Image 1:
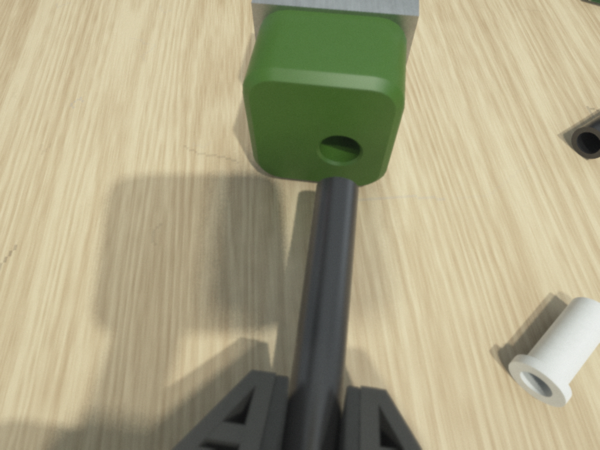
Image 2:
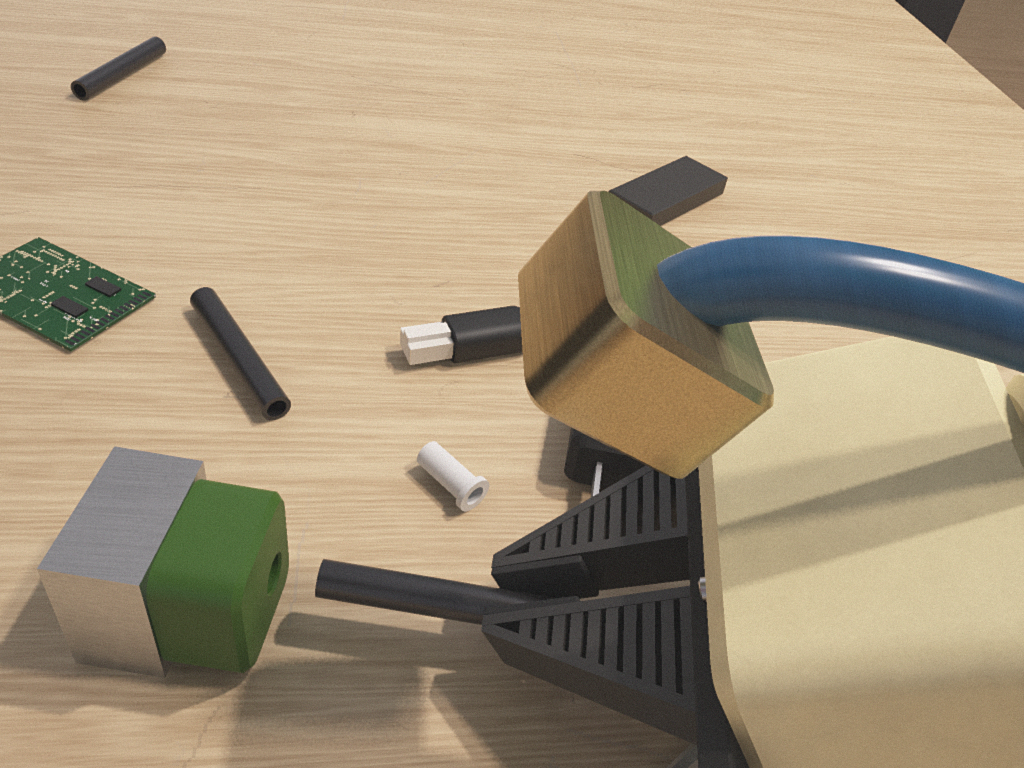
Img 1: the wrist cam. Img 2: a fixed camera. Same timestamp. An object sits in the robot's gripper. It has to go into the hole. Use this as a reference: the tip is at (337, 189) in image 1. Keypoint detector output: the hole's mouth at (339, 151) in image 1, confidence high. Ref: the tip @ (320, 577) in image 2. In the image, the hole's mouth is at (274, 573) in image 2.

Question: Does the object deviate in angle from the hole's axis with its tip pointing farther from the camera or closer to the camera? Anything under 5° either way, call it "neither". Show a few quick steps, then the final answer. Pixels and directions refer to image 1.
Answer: If it were straight, the object would be seen about 56° from end-on
It's seen about 57° from end-on
Its back end leans 57 - 56 = 1° farther from the camera, so its tip points closer to the camera
So: neither

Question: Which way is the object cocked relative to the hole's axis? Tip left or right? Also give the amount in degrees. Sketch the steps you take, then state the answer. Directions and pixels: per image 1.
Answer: Tip at (337, 189)
30 mm back along its center line: (322, 327)
If it were straight, that would be at (320, 326)
The difference has a component of 2.1 px right
At about 5.56 px/mm, that's 2.1 / 5.56 = 0.4 mm
Its back end leans asin(0.4 / 30) = 1° that way, so its tip points left
So: 1° left

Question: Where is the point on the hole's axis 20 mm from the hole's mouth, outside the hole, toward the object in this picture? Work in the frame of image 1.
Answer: (330, 227)

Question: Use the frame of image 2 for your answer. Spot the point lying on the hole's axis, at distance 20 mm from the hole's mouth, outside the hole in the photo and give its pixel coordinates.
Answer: (357, 587)

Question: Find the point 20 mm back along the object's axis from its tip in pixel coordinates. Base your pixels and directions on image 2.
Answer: (402, 591)

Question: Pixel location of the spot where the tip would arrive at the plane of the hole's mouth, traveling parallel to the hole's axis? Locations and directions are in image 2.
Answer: (275, 570)

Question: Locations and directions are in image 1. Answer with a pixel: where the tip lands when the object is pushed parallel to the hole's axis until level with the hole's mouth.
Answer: (342, 149)

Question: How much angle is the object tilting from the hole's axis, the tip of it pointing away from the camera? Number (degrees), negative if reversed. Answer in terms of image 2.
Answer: -1
